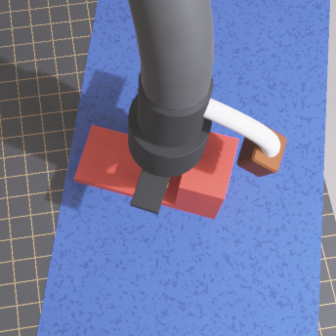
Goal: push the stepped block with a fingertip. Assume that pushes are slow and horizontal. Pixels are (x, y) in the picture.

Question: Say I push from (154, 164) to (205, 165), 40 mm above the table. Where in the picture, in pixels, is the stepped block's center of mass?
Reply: (185, 172)

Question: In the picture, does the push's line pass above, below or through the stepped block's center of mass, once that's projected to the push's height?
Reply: Through it

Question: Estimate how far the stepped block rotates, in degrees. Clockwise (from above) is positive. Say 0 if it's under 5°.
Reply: 0
